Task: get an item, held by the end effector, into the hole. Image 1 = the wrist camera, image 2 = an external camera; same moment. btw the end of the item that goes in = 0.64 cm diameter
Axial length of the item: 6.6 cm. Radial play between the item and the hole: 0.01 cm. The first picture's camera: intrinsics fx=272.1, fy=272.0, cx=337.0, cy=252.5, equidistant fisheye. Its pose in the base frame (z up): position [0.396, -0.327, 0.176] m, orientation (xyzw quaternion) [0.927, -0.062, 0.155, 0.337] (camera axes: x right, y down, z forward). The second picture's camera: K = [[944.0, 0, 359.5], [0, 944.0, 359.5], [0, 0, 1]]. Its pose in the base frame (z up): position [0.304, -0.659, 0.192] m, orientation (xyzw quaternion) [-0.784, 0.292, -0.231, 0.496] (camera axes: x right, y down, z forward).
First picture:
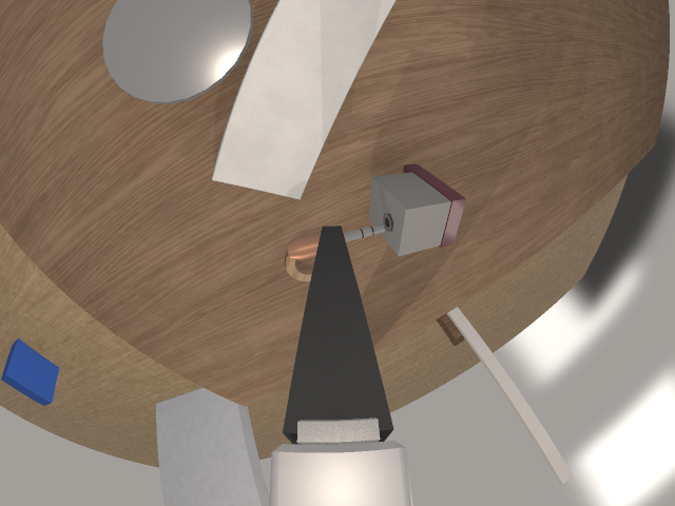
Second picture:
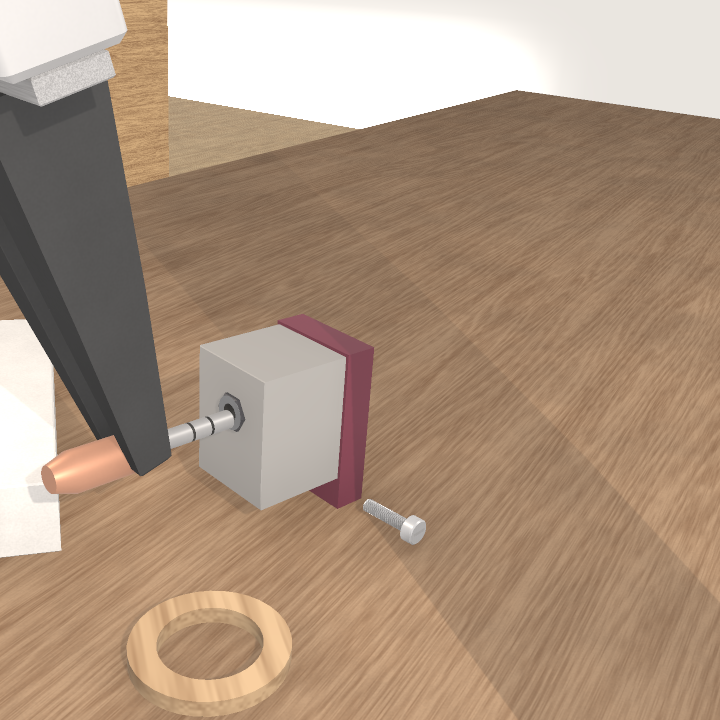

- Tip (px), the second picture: [230, 418]
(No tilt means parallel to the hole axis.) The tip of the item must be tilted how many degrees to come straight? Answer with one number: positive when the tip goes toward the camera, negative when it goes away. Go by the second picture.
+2°
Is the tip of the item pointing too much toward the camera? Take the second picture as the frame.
No
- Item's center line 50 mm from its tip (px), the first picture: [312, 246]
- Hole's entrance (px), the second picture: [229, 412]
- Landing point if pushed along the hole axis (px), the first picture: [386, 226]
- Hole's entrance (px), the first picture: [387, 222]
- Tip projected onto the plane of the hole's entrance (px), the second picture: [235, 416]
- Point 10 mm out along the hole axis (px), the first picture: [373, 225]
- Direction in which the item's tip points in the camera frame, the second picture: [0.69, -0.22, 0.68]
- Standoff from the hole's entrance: 2.3 mm
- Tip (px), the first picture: [383, 227]
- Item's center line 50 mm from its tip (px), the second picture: [98, 462]
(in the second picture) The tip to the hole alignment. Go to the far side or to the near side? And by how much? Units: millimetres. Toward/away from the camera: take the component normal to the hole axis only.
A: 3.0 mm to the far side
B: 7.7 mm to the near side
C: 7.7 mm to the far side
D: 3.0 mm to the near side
A
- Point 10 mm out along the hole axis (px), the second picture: [205, 420]
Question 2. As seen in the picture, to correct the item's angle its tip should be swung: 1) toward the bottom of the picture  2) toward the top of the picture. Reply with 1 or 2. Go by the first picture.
1
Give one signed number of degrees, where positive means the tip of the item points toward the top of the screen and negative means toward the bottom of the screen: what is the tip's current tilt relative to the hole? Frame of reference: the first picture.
2
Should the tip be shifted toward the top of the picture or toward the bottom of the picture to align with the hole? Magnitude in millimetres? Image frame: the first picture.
Up, 2.9 mm
